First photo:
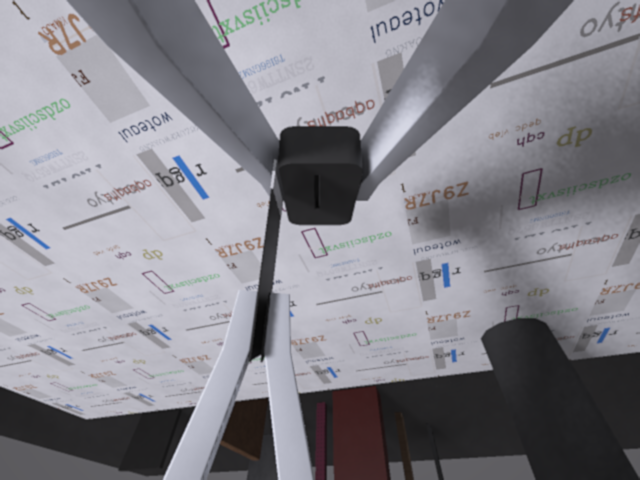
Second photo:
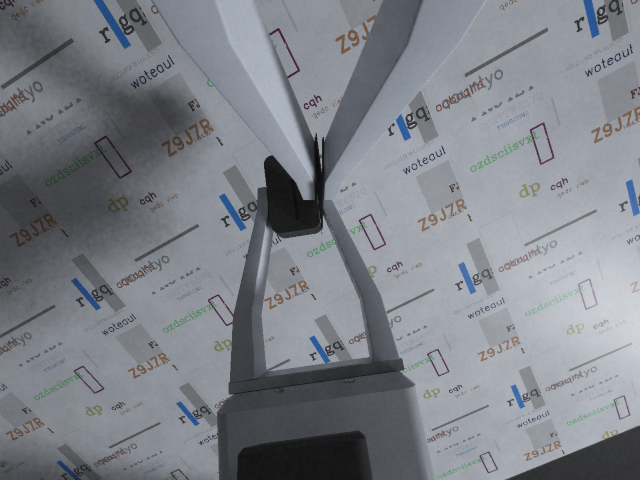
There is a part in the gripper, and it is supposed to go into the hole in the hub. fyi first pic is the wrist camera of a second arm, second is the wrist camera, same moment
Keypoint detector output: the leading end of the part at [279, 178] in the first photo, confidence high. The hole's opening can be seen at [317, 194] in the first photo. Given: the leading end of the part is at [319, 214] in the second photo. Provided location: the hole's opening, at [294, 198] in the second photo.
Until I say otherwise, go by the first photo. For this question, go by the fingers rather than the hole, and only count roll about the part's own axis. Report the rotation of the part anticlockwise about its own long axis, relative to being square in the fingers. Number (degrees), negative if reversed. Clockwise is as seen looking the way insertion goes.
7

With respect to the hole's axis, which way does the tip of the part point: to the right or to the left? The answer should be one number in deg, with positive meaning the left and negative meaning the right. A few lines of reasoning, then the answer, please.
Tip at [279, 178]
50 mm back along its center line: [261, 323]
If it were straight, that would be at [271, 323]
The difference has a component of 10.5 px to the left
At about 3.35 px/mm, that's 10.5 / 3.35 = 3.1 mm
Its rear end leans asin(3.1 / 50) = 4° that way, so its tip points to the right
So: -4

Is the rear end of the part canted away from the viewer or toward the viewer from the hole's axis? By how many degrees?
Away, 5°

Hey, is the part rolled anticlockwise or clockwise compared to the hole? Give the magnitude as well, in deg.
Clockwise, 2°

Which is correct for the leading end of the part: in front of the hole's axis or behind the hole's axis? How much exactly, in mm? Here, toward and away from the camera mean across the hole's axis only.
In front, 11.7 mm

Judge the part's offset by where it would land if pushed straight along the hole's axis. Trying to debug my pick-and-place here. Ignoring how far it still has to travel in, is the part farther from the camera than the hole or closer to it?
Closer
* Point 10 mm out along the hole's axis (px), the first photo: [316, 216]
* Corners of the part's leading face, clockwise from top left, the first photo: [274, 160], [276, 160], [284, 193], [282, 193]
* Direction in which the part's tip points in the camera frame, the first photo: [0.07, -0.96, 0.28]
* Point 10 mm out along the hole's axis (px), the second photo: [292, 192]
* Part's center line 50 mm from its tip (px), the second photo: [319, 171]
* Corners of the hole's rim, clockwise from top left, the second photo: [290, 178], [293, 177], [299, 218], [296, 219]
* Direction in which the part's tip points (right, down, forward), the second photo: [0.00, 0.28, 0.96]
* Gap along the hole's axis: 1.3 mm
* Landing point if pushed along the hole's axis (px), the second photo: [319, 215]
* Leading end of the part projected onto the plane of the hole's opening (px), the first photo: [279, 175]

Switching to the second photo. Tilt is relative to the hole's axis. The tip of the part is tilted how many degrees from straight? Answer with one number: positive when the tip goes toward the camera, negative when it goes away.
+4°
